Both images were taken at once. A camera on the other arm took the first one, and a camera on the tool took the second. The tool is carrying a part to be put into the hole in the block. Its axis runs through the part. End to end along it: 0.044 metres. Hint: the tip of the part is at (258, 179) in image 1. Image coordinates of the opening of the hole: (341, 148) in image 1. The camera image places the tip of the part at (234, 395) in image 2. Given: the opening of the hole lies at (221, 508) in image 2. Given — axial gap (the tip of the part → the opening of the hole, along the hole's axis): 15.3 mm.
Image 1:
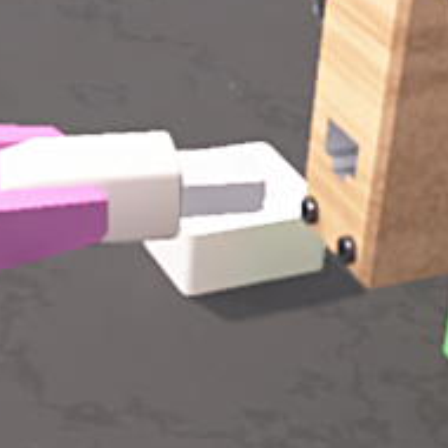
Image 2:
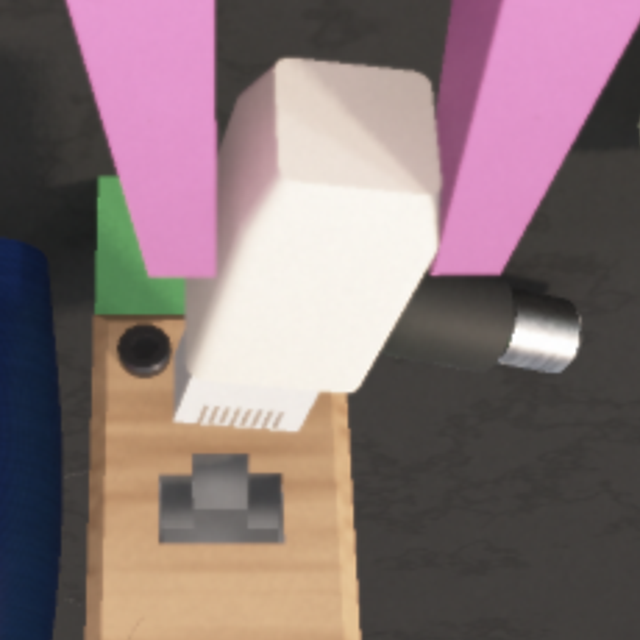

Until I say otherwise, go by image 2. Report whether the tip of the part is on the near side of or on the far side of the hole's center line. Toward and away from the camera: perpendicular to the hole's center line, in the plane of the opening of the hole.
far side

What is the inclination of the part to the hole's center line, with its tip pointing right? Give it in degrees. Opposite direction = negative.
-11

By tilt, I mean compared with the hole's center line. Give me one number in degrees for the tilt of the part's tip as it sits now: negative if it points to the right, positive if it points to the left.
+11°

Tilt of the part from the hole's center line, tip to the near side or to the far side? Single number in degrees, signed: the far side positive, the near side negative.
-2

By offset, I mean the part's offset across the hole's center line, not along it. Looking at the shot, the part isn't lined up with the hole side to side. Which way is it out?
Right

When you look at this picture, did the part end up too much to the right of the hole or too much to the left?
right
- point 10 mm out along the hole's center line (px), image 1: (291, 154)
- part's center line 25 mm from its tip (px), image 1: (115, 189)
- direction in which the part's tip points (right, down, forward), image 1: [0.94, -0.07, 0.34]
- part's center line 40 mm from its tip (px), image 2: (344, 153)
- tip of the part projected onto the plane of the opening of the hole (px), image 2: (233, 461)
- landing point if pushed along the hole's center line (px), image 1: (334, 169)

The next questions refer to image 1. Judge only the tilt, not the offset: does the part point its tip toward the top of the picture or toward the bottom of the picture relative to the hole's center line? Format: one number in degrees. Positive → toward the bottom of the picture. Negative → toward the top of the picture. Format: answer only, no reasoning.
4

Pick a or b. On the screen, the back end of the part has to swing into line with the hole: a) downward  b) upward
a
